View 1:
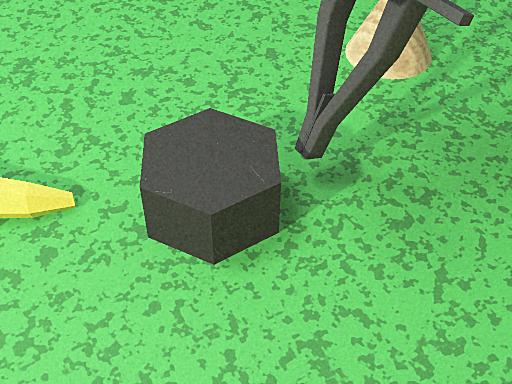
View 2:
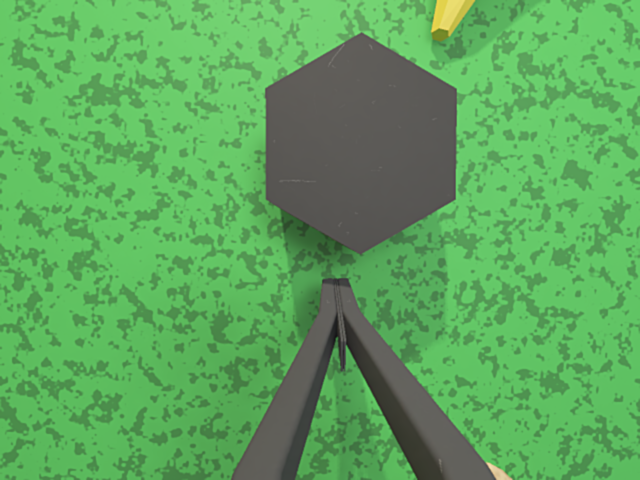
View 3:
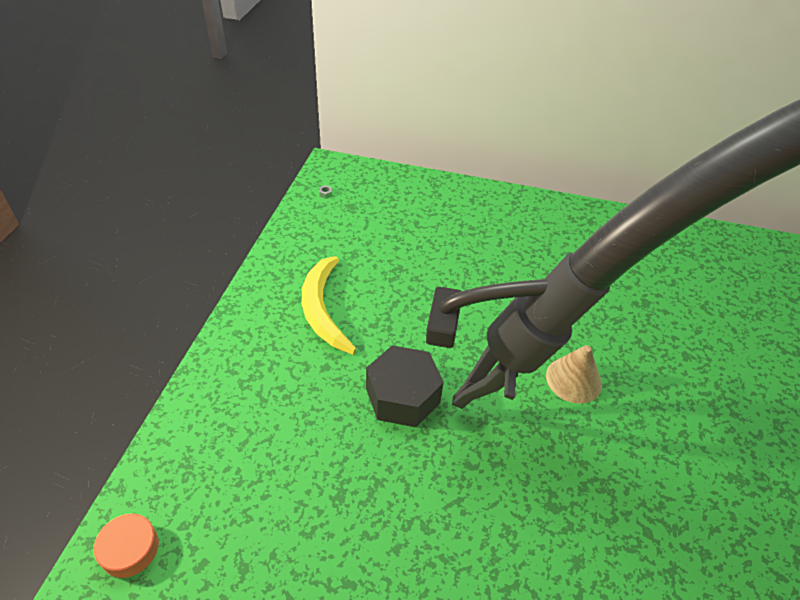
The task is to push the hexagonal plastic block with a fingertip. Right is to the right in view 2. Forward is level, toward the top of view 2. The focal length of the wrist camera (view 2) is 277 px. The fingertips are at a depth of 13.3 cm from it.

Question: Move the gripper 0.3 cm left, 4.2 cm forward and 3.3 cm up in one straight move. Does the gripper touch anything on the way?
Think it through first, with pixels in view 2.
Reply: Path of the gripper's tip: (335, 290) to (334, 192)
Height above the table: 2.0 cm to 5.3 cm
After 1.9 cm, a finger hits the hexagonal plastic block at (348, 247).
Answer: Yes

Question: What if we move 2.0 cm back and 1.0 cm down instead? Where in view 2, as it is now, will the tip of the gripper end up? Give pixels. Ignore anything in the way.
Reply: (334, 324)
